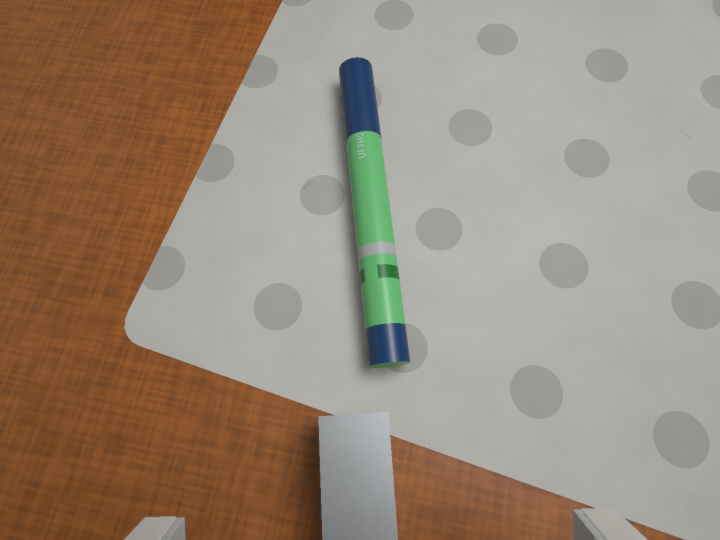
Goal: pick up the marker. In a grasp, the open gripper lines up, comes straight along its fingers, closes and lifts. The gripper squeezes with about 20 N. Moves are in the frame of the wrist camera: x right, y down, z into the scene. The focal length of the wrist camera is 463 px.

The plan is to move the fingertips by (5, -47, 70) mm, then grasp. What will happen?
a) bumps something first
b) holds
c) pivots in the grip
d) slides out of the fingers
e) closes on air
b
